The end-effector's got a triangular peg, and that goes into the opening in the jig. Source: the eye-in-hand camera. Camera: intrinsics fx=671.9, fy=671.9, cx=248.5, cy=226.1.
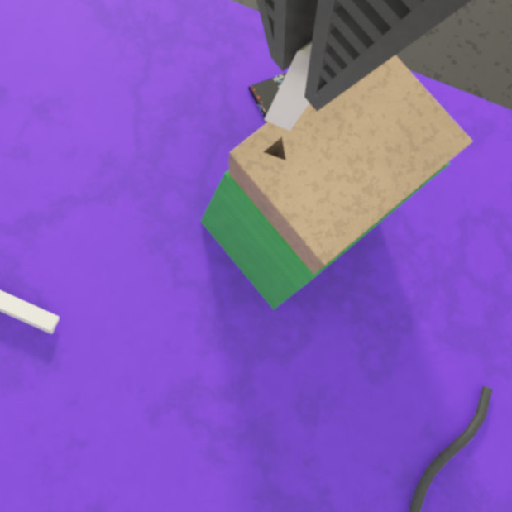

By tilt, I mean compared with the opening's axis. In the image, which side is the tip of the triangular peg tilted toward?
Left

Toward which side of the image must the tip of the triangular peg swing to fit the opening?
Right

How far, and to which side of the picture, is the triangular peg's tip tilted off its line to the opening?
4.5° to the left

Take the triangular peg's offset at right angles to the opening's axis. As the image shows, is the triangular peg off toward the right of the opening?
No

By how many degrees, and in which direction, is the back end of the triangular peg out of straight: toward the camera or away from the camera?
4.2°, toward the camera

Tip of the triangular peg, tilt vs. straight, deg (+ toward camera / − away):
-4.2°

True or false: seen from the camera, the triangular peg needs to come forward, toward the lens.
False

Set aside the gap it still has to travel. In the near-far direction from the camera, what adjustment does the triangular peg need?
Move it farther from the camera.
